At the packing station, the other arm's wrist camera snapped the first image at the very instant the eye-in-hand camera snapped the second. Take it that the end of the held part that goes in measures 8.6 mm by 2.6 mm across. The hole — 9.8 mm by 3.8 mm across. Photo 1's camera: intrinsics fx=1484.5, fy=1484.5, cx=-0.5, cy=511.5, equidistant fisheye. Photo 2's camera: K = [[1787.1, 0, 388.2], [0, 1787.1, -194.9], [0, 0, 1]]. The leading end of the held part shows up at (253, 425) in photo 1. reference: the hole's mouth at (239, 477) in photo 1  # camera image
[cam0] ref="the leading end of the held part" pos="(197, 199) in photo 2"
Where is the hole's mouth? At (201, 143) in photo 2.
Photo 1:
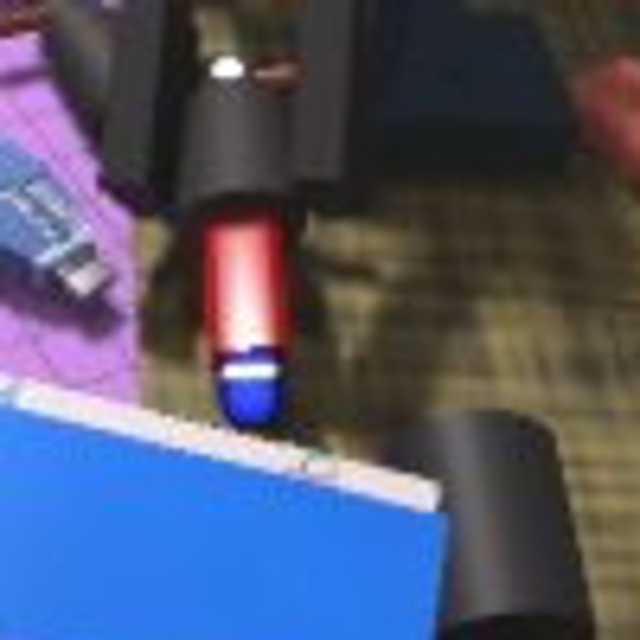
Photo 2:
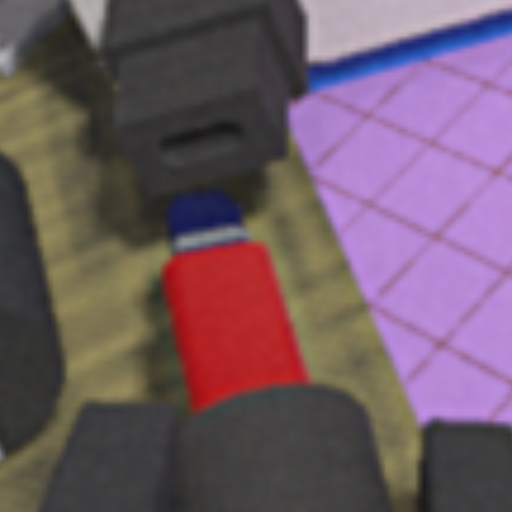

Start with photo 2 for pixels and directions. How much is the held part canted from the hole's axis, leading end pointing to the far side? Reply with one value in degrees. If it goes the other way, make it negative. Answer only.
+6
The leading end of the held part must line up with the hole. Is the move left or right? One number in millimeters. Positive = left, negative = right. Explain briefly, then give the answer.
Leading end at (197, 199), hole at (201, 143)
Gap along the axis ≈ 9.1 mm
Pushed straight in, it lands at (200, 144)
Its miss has a component of 1.2 px left
Scale that way ≈ 8.63 px/mm
Offset = 1.2 / 8.63 = 0.1 mm
Answer: -0.1
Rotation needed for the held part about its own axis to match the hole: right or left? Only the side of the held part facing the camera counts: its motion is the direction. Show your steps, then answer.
Across its leading end, its midline runs from (172, 203) to (222, 194)
Matched to the hole, that would run from (173, 209) to (221, 188)
So it's rolled about 17° right
Answer: left
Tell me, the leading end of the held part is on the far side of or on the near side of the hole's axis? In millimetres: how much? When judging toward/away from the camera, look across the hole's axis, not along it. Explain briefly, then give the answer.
Photo 2: leading end at (197, 199), hole at (201, 143)
Photo 1: leading end at (253, 425), hole at (239, 477)
Let g be the gap along the axis, d the offset away from photo 2's camera, and s the offset to the right in photo 2
s ≈ -0.1 mm
In photo 2 it looks 6.2 mm out along the axis: 0.65 g + 0.76 d = 6.2
In photo 1 it looks 7.2 mm out along the axis: 0.81 g - 0.55 d - 0.22 s = 7.2
Solving: g = 9.1 mm, d = 0.4 mm
Answer: far side, 0.4 mm
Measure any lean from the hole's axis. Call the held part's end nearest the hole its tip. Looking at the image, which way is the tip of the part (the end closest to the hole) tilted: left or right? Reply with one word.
left
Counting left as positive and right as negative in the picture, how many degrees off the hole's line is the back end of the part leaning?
-11°
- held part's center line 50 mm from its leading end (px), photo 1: (237, 170)
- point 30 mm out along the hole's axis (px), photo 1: (276, 314)
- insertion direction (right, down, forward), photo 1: [-0.28, 0.80, -0.54]
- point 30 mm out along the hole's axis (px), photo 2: (191, 339)
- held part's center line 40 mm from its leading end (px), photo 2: (269, 463)
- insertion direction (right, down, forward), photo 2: [-0.05, -0.50, 0.86]
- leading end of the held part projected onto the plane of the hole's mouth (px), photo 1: (241, 478)
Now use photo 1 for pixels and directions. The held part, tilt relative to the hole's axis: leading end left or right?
right
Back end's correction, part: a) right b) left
a
